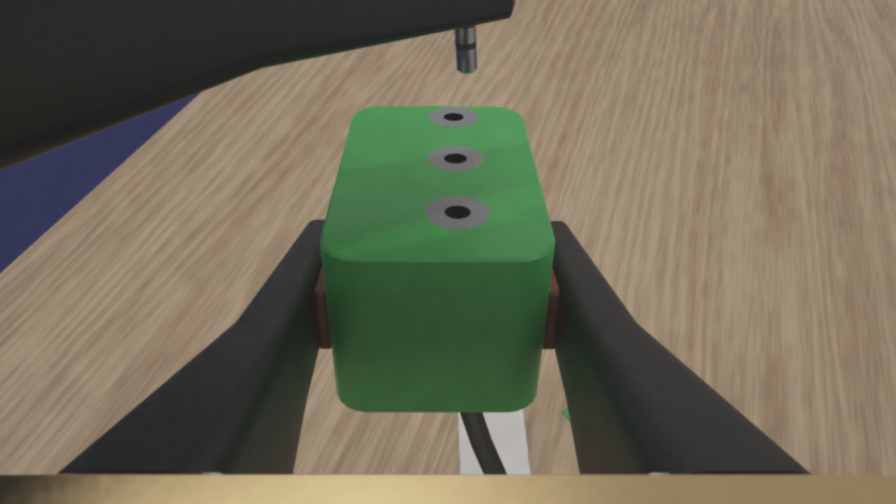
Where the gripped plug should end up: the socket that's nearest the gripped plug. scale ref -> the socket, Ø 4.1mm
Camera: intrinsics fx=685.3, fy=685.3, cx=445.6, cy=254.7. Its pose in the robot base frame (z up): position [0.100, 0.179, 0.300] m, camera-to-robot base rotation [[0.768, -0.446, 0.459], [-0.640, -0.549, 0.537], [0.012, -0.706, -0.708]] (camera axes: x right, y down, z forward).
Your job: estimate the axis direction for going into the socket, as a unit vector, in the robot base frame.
[-0.12, -0.15, -0.98]
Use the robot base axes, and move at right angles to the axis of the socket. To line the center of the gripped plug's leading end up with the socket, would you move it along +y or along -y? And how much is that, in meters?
-y, 0.0014 m
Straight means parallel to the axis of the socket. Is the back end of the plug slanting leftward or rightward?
It slants leftward.
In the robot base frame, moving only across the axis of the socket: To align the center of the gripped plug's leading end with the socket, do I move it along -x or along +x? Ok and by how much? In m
-x, 0.0035 m
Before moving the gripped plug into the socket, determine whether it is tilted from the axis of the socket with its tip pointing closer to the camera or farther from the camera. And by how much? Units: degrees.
farther, 2°
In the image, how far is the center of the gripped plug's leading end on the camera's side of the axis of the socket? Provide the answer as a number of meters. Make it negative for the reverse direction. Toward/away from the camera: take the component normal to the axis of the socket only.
-0.0034
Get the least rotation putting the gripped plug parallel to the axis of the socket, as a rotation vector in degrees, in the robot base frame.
[1, 4, -1]
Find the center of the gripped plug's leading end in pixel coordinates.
(467, 71)
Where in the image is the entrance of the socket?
(455, 158)
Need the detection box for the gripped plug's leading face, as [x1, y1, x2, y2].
[460, 68, 474, 74]
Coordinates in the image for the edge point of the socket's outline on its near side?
(455, 163)
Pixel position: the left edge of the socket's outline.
(443, 158)
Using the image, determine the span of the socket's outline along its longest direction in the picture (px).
23 px
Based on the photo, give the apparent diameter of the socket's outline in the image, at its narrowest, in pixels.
10 px
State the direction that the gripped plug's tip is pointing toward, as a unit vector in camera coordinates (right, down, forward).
[0.07, 0.81, 0.59]
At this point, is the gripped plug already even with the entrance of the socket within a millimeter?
no
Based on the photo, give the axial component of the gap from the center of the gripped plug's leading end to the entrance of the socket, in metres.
0.0146 m
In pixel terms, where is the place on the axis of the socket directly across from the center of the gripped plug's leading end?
(457, 78)
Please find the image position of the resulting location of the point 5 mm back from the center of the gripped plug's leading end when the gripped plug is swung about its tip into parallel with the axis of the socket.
(468, 41)
